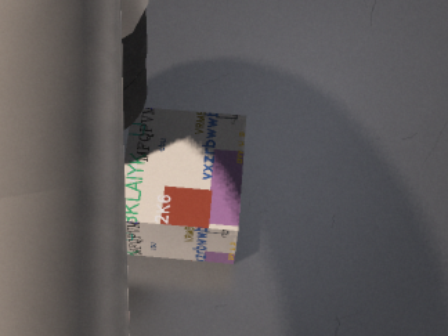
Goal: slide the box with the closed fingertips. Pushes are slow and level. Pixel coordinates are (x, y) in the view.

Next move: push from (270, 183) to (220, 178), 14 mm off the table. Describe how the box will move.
It slides, and turns counterclockwise by about 5° (seen from above).
